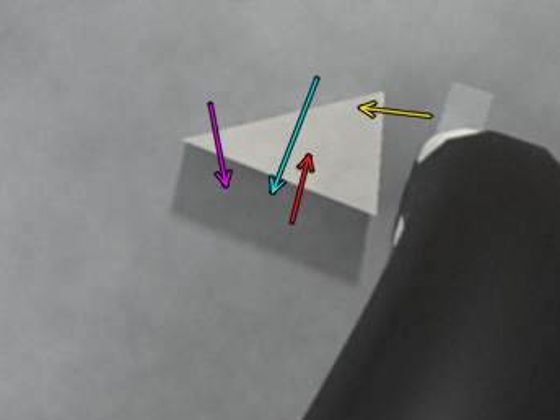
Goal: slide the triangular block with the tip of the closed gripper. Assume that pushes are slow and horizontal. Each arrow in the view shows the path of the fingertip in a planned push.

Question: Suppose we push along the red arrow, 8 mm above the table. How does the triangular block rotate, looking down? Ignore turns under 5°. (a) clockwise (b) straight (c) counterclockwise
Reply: b
